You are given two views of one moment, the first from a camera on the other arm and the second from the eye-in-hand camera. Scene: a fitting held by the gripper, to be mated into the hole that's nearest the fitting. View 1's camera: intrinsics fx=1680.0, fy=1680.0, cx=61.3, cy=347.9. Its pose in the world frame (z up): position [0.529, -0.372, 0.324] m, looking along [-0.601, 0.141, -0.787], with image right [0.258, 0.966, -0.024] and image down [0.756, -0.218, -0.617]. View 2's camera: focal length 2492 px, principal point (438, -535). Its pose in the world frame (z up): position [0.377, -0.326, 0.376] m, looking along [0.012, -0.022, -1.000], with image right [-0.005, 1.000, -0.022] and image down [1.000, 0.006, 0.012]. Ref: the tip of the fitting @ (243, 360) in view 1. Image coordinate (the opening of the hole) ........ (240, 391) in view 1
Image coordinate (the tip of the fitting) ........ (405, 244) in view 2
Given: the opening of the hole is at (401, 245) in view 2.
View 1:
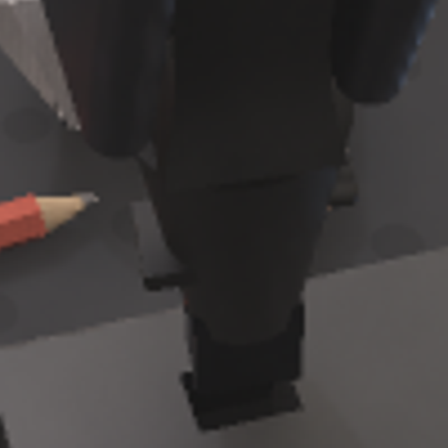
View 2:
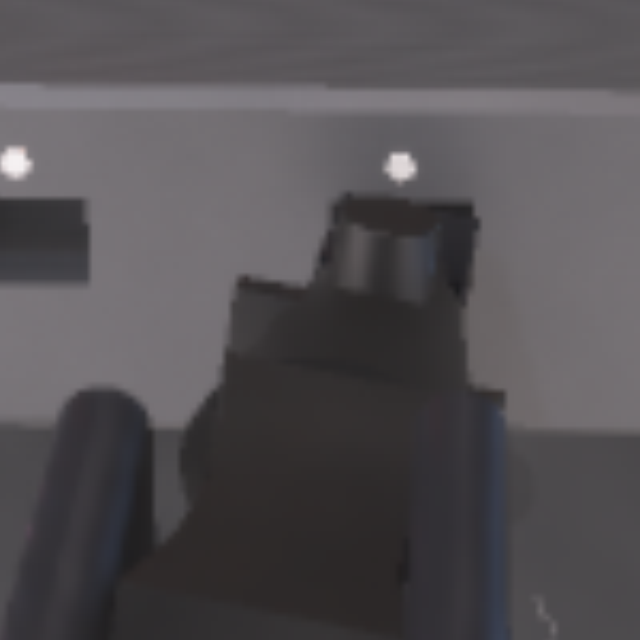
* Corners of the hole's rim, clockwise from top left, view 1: (178, 373), (280, 350), (303, 408), (199, 433)
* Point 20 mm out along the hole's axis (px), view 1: (262, 278)
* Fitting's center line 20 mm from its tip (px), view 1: (242, 238)
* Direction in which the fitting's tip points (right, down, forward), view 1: [0.10, 0.54, 0.83]
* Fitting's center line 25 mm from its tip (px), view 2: (356, 396)
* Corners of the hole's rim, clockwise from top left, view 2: (330, 200), (473, 202), (472, 290), (330, 288)
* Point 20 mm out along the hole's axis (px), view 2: (390, 377)
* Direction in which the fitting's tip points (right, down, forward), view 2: [0.11, -0.07, 0.99]
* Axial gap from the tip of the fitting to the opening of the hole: 3 mm
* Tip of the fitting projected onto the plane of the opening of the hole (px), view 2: (407, 226)
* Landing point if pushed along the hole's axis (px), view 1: (240, 377)
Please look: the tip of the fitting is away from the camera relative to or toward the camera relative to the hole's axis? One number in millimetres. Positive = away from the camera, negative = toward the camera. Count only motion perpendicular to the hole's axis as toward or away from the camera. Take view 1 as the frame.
2
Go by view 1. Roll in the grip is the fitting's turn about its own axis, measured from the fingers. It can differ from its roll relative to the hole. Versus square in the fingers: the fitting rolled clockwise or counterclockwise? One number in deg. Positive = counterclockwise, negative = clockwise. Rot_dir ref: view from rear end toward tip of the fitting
-8
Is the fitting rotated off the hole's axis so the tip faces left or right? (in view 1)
Right
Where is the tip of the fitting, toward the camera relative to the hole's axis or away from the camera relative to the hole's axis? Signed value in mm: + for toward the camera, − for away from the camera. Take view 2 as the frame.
2
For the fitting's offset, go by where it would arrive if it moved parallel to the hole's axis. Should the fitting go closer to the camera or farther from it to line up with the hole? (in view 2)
Farther
